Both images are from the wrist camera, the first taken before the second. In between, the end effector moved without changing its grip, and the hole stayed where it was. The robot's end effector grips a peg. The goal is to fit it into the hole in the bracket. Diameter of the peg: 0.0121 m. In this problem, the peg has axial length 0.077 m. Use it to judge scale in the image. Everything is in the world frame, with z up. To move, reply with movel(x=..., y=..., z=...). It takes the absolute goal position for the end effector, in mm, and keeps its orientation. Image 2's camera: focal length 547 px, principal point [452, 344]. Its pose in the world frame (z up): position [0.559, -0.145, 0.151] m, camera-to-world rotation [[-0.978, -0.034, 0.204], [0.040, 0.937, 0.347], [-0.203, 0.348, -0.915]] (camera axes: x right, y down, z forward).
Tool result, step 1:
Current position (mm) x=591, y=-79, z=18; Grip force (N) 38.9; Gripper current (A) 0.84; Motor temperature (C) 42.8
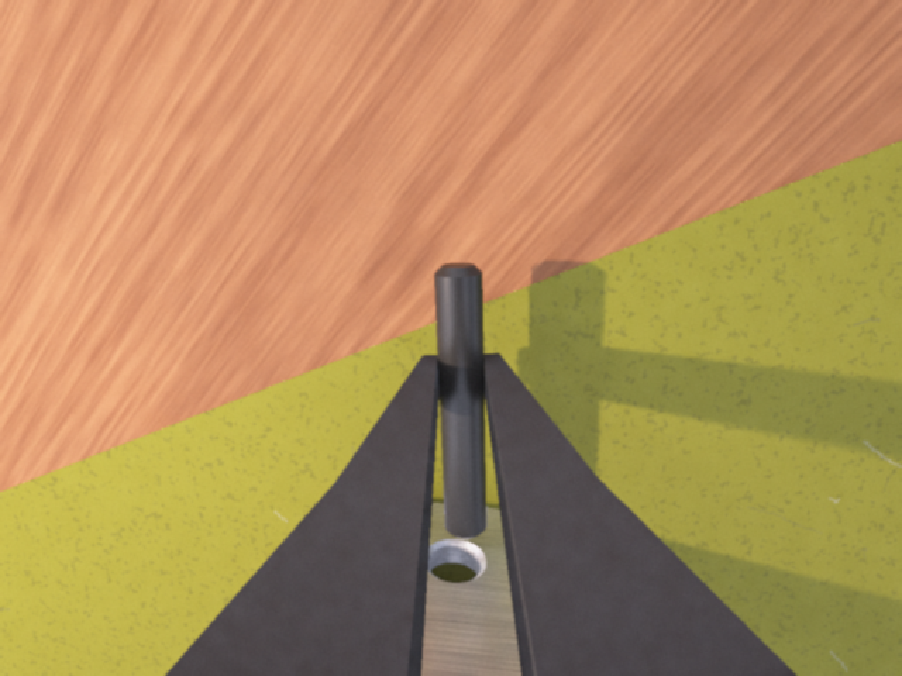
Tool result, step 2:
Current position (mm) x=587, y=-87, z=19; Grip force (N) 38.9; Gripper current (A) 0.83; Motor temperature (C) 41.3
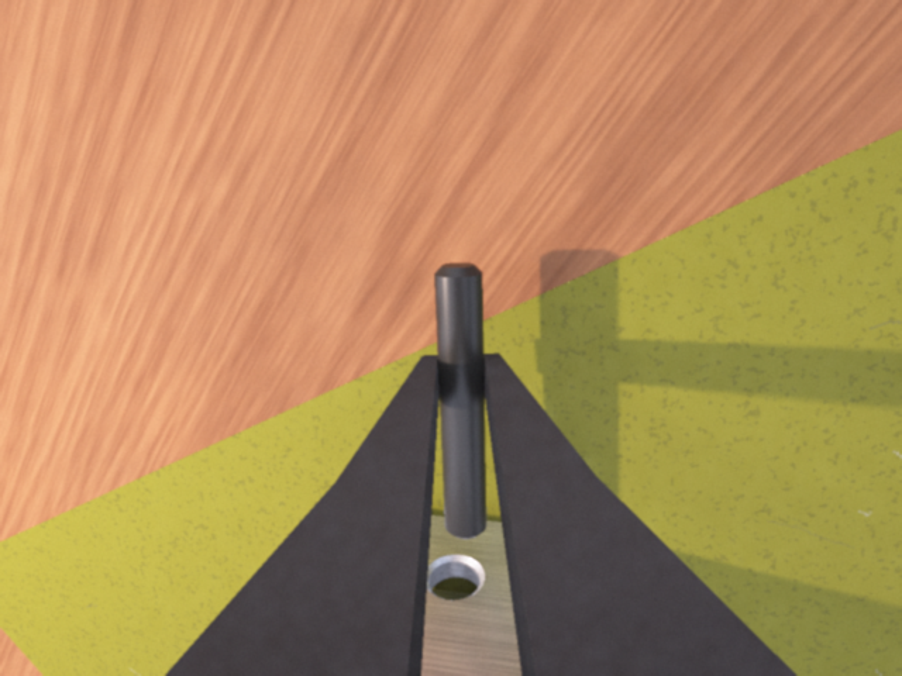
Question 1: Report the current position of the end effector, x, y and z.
x=587, y=-87, z=19
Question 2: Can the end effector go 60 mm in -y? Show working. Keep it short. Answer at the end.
Now at x=587, y=-87, z=19
Move by x=0, y=-60, z=0
x: 587 + 0 = 587
y: -87 - 60 = -147
z: 19 + 0 = 19
=> movel(x=587, y=-147, z=19)
